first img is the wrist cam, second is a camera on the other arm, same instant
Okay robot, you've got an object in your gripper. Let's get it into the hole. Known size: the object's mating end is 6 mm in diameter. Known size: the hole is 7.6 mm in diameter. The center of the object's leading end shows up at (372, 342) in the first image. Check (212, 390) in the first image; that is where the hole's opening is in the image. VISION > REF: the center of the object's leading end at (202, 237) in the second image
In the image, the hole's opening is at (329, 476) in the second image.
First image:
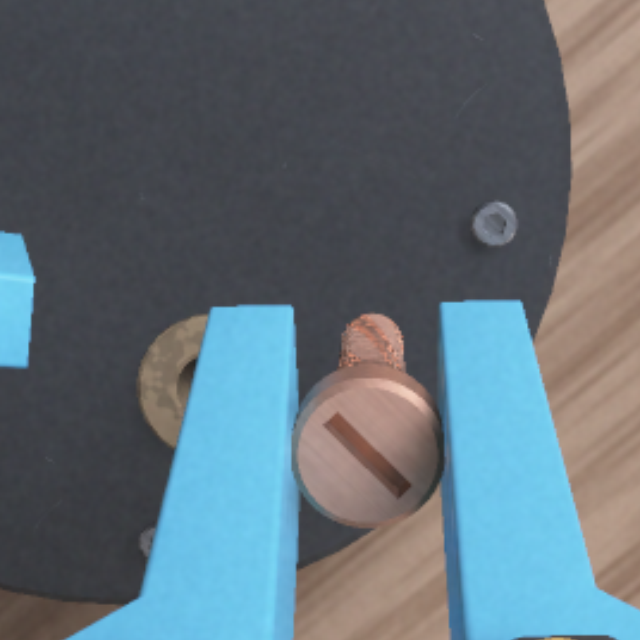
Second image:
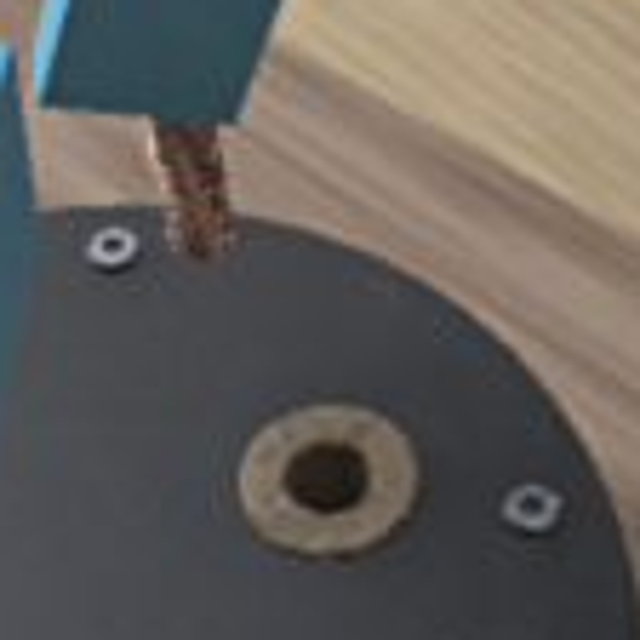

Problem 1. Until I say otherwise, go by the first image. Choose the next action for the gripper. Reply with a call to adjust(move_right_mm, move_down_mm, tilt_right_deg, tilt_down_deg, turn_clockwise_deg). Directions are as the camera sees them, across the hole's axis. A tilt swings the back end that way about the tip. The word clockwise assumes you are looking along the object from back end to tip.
adjust(-16.8, 8.7, 0, 3, 0)
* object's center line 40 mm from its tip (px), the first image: (368, 448)
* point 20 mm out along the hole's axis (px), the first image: (193, 446)
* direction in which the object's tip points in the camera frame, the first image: [-0.01, -0.23, 0.97]
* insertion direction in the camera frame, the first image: [-0.02, -0.27, 0.96]
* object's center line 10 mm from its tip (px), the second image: (187, 162)
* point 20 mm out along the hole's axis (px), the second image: (320, 338)
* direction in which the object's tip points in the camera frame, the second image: [0.04, 0.66, 0.75]
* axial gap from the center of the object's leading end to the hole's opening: 1.47 cm
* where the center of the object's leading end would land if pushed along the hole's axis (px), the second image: (215, 338)
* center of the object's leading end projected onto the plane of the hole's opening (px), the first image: (372, 308)
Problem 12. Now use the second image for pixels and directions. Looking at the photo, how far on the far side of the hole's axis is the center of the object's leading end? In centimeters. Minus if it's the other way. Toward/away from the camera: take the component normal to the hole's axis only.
1.66
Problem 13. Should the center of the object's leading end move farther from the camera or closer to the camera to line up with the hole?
closer
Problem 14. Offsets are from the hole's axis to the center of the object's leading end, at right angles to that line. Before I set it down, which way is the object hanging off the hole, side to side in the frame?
Left
